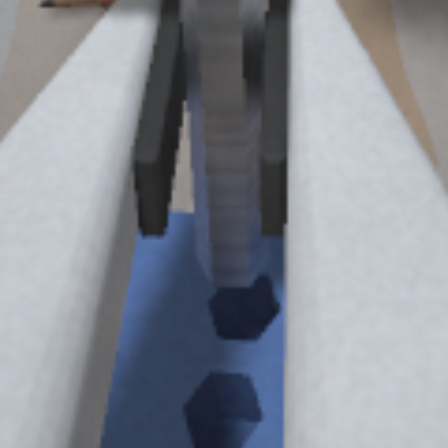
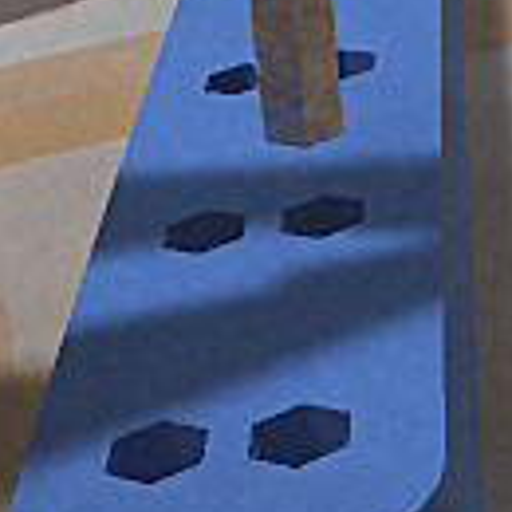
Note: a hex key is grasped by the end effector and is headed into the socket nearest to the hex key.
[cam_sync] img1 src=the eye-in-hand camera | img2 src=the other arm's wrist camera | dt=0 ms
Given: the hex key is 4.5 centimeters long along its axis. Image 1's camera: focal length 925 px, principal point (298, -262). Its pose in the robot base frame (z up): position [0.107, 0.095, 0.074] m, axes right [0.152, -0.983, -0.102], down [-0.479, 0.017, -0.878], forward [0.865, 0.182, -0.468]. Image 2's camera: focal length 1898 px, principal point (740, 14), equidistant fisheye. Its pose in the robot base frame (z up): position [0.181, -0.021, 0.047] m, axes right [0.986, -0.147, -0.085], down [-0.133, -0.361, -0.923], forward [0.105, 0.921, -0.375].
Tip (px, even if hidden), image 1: (233, 260)
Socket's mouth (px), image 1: (244, 305)
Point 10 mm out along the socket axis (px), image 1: (231, 246)
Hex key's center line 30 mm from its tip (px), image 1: (223, 24)
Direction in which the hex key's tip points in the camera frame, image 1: [0.00, 0.92, 0.40]
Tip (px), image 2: (303, 129)
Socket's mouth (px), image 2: (322, 216)
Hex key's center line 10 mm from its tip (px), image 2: (292, 18)
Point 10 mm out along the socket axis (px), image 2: (300, 106)
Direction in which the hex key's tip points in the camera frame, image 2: [-0.02, 0.90, 0.44]
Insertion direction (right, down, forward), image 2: [0.09, 0.92, 0.37]
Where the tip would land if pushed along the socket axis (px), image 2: (320, 216)
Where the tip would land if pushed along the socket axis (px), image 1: (243, 307)
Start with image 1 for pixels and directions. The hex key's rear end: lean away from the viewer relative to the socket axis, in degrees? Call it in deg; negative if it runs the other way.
3
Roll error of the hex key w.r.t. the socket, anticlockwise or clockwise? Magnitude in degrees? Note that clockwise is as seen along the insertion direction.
Anticlockwise, 9 deg
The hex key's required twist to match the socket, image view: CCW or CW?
CW
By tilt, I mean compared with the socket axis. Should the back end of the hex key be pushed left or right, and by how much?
Left, 7°
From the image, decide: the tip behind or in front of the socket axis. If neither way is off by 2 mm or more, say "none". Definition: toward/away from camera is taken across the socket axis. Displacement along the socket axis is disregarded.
none
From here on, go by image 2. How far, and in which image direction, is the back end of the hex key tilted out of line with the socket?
4° to the right
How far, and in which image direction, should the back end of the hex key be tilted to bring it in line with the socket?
4° to the left
